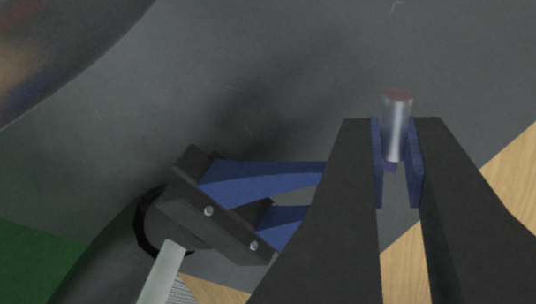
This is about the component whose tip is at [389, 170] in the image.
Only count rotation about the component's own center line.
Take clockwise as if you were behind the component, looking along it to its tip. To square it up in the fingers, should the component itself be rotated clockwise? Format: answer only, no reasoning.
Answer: No

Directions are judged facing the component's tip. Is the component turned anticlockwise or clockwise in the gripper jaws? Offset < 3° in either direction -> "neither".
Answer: Anticlockwise

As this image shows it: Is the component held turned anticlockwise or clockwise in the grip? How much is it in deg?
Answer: Clockwise, 17°
